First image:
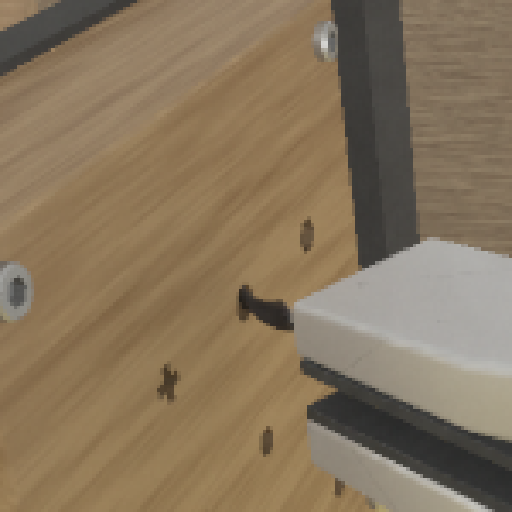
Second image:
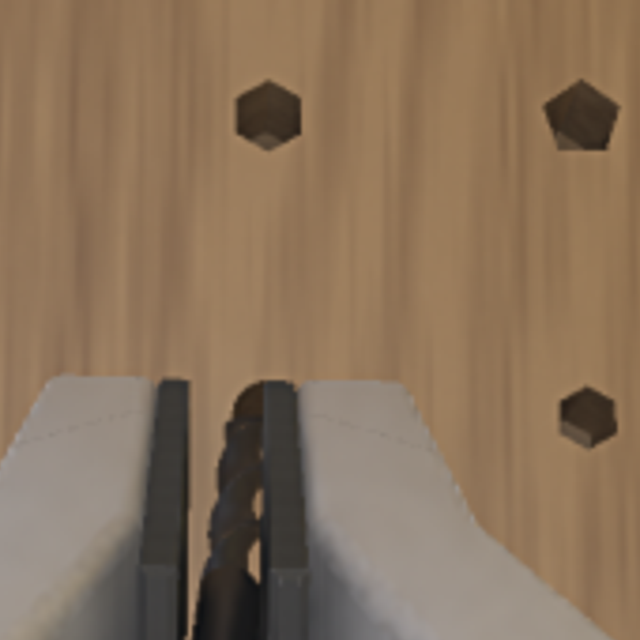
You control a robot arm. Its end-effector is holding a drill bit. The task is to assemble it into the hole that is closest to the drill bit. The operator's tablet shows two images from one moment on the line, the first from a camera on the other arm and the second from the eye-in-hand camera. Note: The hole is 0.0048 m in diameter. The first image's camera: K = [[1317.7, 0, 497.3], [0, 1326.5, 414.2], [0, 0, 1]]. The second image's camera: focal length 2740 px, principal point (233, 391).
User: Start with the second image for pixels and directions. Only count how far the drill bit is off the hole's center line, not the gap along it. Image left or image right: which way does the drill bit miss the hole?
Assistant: Image left

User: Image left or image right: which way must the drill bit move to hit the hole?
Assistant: Image right

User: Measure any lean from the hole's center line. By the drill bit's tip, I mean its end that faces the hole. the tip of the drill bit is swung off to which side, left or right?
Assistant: right

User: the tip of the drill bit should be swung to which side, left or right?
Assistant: left

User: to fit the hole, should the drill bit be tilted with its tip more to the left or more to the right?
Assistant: left

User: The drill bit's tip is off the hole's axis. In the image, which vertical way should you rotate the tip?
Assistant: Down

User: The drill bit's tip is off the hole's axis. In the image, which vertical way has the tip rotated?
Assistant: Up

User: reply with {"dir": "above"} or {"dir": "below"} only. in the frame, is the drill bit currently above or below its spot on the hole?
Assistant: {"dir": "below"}

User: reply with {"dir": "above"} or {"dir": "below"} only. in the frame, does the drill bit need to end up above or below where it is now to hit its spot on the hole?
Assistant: {"dir": "above"}

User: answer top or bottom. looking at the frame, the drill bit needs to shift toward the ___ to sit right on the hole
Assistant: top
